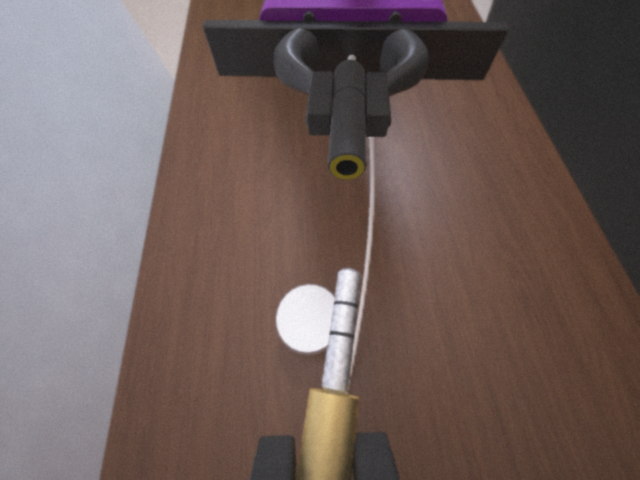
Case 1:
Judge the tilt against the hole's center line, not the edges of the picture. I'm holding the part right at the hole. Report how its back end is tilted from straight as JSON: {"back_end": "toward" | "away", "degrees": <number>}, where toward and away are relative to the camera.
{"back_end": "away", "degrees": 4.9}
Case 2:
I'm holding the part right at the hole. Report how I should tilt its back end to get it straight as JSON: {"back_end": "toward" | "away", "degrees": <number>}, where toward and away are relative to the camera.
{"back_end": "toward", "degrees": 4.9}
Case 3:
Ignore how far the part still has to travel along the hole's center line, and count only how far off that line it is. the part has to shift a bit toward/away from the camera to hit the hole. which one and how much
toward, 6.9 mm
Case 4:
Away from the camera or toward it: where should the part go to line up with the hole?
Toward it
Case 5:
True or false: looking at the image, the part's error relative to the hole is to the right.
True
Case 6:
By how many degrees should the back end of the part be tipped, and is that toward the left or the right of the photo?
6.1°, toward the right.
